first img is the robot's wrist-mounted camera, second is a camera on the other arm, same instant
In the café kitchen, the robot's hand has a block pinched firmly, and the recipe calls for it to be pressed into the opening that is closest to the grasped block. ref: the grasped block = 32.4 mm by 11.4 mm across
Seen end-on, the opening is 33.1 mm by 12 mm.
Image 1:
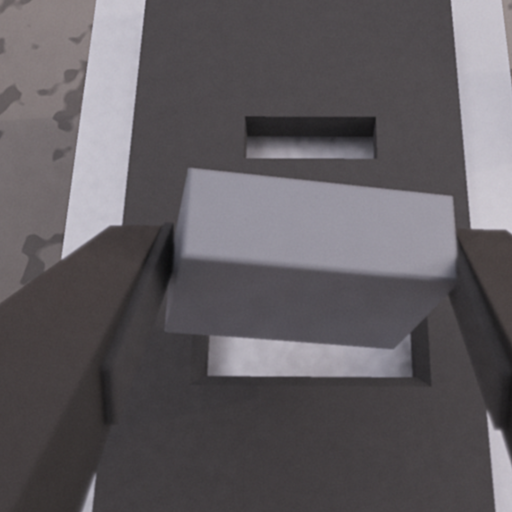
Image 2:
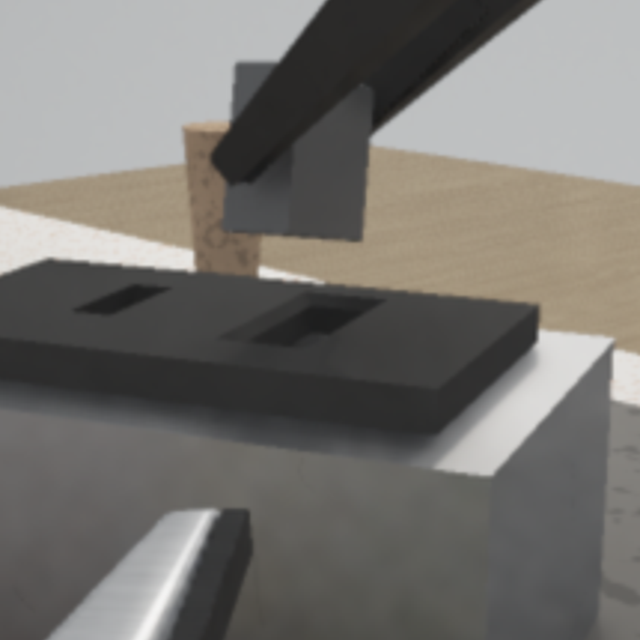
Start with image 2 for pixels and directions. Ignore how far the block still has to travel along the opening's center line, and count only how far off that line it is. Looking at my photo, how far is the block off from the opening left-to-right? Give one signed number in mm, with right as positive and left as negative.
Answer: -1.8 mm

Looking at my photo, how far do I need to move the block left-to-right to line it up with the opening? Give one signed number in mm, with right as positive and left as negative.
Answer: +1.8 mm

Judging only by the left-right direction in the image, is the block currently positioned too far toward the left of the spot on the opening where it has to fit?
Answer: Yes

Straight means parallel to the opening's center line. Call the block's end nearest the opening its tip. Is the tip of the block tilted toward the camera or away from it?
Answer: toward

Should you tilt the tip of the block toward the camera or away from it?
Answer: away

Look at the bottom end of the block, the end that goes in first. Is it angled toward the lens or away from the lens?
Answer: toward

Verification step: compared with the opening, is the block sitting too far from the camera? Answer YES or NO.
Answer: NO

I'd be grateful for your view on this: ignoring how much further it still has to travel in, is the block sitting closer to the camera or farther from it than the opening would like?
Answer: closer

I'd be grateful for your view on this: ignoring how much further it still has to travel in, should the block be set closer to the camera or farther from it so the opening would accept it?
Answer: farther

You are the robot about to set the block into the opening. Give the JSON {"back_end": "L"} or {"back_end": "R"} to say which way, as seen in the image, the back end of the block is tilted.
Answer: {"back_end": "R"}

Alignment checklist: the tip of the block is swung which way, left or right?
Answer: left
